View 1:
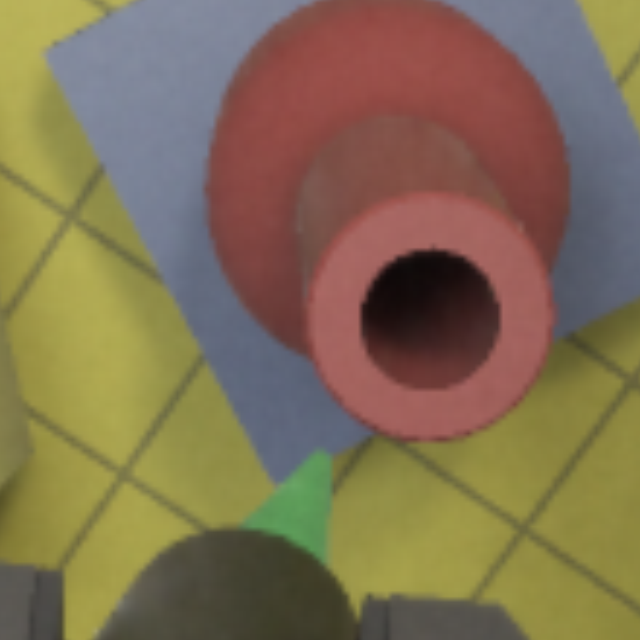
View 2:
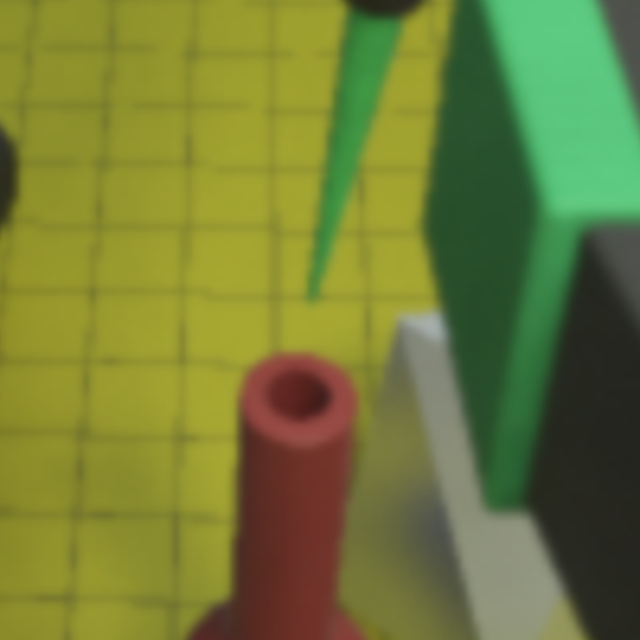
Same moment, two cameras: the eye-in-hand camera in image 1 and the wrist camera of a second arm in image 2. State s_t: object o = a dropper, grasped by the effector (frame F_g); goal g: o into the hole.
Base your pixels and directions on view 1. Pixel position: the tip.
[319, 463]
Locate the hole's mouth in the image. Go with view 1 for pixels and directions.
[430, 320]
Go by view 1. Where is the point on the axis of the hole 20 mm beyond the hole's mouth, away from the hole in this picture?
[449, 377]
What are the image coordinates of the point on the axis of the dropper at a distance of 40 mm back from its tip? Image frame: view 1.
[263, 592]
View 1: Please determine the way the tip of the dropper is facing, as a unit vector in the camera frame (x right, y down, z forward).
[0.07, -0.29, 0.95]
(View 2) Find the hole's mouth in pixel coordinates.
[298, 394]
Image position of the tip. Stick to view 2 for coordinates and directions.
[310, 300]
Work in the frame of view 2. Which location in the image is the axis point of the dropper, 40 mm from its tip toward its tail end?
[362, 72]
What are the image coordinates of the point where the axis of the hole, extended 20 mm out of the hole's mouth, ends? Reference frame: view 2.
[306, 290]
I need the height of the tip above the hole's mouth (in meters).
0.0071 m
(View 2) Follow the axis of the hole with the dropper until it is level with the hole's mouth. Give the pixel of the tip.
[308, 336]
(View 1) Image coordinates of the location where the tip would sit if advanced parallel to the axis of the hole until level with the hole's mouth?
[318, 440]
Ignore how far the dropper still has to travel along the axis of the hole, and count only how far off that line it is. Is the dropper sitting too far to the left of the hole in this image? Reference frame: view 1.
Yes
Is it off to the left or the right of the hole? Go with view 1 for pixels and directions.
left
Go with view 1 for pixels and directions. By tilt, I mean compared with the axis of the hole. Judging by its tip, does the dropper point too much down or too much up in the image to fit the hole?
down
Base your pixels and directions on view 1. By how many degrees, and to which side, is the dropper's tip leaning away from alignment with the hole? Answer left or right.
5 degrees, right
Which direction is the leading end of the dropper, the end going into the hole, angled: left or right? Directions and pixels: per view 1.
right
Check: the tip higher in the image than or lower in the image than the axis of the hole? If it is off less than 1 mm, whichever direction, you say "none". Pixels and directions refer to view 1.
lower
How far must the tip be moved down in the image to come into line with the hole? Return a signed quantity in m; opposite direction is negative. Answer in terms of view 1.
-0.0075
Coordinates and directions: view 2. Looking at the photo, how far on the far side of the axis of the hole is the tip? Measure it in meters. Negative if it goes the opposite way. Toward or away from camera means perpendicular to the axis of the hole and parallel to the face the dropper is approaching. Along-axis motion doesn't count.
0.0101
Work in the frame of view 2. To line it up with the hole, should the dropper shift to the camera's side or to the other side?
the camera's side
